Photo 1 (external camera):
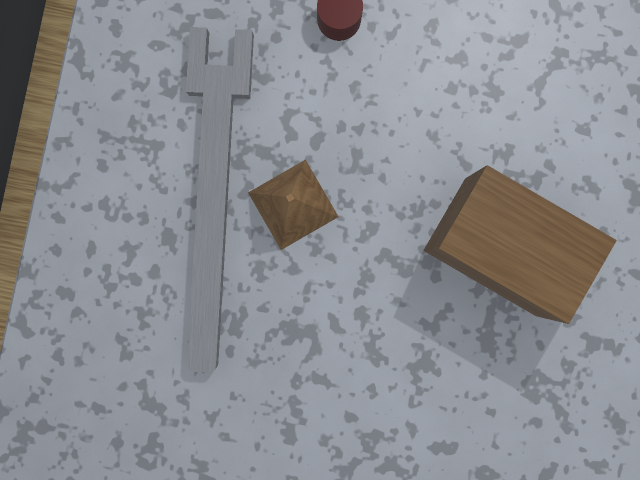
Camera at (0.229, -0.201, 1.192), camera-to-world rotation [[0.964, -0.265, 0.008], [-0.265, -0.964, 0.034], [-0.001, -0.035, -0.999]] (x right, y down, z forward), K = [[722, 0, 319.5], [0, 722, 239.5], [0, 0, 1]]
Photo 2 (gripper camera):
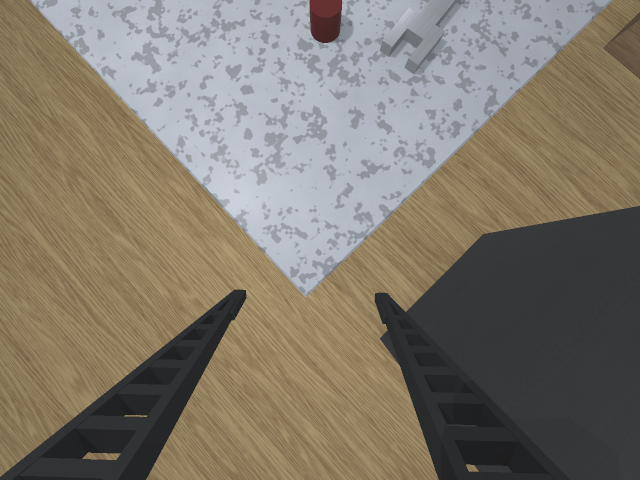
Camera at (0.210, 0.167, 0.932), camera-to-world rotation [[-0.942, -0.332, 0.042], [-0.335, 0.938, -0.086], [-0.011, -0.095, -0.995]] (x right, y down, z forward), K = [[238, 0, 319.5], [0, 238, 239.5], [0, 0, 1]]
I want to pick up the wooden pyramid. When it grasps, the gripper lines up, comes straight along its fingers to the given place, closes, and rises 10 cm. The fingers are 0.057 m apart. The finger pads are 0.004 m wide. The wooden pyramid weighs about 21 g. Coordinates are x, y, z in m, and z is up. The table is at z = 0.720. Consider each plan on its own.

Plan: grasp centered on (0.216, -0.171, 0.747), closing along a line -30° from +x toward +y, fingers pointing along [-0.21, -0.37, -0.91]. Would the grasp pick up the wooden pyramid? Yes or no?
No

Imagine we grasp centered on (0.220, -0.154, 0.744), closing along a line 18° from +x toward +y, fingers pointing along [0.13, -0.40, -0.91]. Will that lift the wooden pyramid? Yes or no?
Yes

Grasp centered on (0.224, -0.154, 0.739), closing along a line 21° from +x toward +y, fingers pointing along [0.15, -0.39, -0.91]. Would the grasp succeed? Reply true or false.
true

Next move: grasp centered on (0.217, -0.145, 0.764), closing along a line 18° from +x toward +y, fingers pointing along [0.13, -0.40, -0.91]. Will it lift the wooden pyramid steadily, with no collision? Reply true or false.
false

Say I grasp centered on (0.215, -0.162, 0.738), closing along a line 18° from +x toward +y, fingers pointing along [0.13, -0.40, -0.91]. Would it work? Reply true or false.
true
